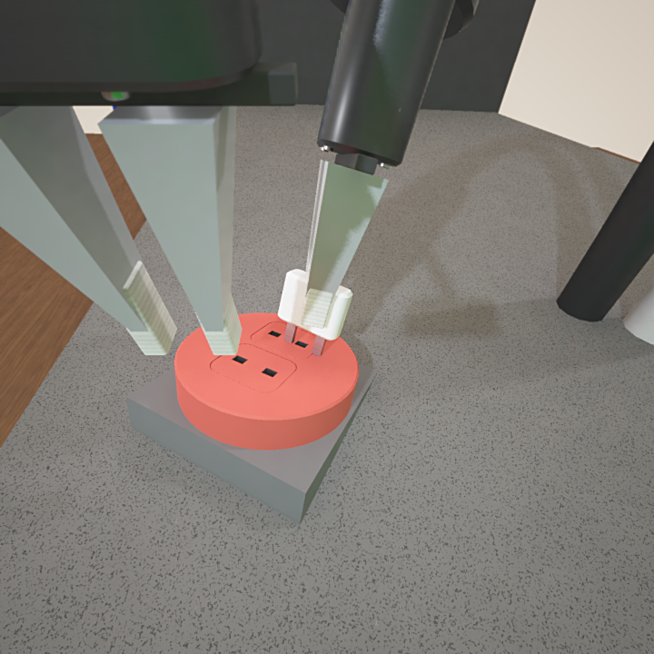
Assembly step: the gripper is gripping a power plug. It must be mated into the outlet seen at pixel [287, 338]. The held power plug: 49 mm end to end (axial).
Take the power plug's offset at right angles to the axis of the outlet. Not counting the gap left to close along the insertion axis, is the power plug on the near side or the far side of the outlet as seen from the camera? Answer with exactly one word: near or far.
near

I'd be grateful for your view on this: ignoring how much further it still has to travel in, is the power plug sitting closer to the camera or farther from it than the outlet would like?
closer

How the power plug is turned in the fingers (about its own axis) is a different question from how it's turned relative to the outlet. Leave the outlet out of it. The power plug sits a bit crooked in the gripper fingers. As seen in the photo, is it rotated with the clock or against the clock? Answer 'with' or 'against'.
with

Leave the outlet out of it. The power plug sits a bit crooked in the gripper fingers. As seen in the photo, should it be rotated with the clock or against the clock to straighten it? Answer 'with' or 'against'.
against

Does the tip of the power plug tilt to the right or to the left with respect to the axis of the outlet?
left

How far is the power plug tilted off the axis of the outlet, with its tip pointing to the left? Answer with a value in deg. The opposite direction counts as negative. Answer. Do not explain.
6

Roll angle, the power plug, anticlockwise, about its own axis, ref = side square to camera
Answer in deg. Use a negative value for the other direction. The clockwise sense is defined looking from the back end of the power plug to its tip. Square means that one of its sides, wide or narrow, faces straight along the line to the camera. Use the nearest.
-20
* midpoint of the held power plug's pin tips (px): x=302, y=347
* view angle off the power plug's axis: 60°
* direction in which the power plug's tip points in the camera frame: [-0.26, 0.86, 0.44]
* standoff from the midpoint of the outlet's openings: 1.4 mm
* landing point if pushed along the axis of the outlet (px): x=302, y=349
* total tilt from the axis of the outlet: 7°
